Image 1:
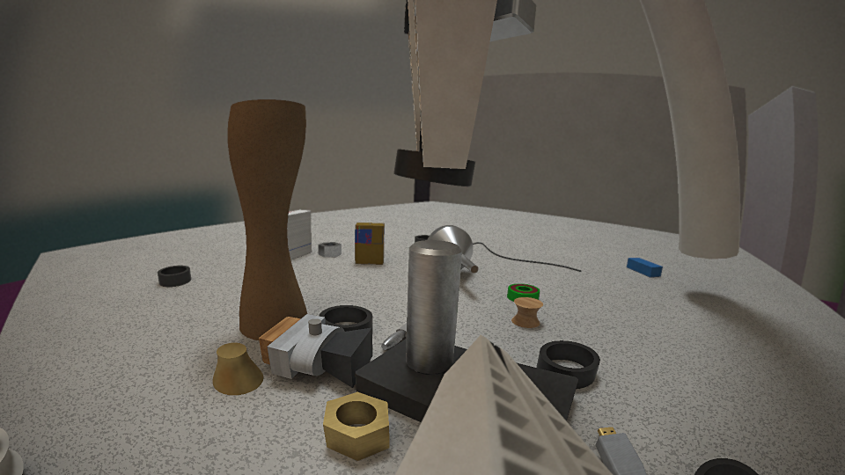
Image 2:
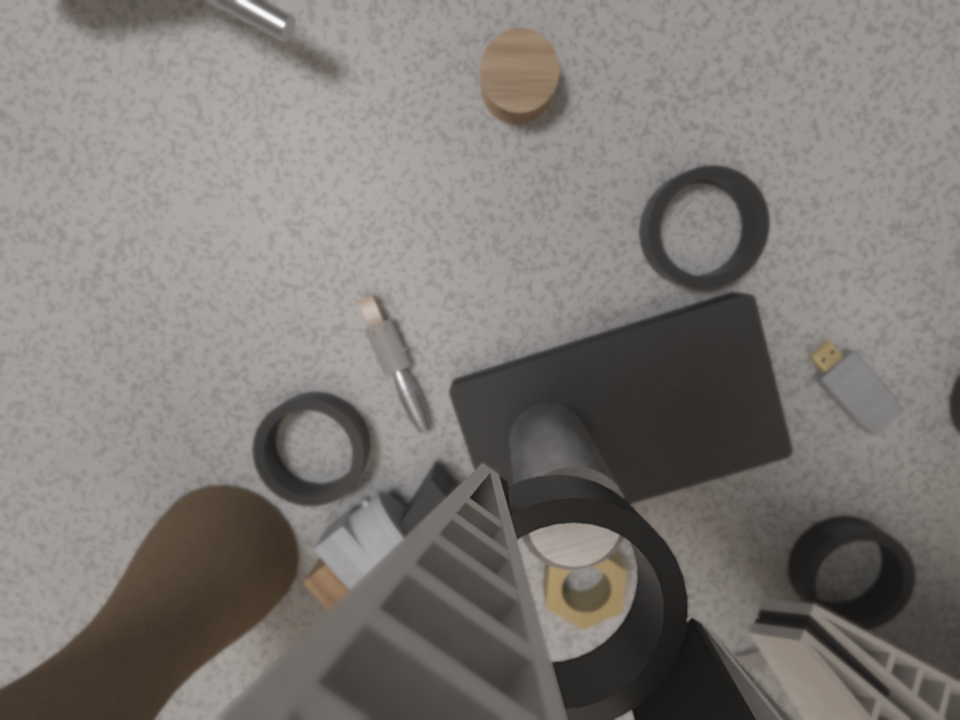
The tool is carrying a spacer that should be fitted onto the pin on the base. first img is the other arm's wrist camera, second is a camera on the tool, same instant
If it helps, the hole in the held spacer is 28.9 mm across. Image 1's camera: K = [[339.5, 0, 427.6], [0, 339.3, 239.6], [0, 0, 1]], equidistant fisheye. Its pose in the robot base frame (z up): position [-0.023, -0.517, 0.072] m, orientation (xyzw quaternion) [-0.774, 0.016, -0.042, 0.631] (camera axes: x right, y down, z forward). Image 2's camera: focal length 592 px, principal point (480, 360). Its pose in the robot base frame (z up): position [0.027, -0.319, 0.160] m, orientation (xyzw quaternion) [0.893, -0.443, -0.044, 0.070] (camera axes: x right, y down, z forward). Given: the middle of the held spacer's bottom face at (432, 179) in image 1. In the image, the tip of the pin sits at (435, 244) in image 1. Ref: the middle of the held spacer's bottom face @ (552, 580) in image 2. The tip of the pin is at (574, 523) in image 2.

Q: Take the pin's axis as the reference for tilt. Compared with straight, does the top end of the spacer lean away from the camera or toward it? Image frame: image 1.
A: toward
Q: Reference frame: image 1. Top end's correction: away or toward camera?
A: away
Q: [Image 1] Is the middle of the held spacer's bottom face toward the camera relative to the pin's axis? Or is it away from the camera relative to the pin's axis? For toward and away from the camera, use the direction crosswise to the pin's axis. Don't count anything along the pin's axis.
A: Away
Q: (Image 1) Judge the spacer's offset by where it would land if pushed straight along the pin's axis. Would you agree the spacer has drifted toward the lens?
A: No
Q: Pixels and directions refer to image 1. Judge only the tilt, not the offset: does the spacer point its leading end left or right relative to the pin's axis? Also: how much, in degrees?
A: Left, 6.4°
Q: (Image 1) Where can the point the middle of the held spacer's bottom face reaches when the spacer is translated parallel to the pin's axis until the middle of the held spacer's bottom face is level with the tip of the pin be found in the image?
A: (429, 240)
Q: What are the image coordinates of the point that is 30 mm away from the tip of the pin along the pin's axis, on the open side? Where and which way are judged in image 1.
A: (439, 178)
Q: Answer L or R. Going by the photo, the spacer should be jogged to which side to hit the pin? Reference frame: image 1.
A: R
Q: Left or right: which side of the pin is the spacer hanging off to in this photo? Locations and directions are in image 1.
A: left
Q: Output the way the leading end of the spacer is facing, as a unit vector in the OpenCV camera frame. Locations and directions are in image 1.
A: [-0.16, 0.96, 0.23]
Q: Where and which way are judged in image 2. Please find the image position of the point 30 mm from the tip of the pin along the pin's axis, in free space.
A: (599, 601)
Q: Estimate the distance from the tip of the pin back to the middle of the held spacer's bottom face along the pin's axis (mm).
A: 29 mm
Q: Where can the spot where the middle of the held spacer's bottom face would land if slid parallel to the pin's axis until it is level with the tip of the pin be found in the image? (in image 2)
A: (538, 509)
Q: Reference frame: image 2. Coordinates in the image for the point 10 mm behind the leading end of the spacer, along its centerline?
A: (566, 611)
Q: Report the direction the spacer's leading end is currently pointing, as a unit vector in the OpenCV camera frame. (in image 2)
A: [-0.08, -0.10, 0.99]
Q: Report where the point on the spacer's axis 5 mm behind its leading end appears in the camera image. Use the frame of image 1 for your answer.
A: (434, 169)
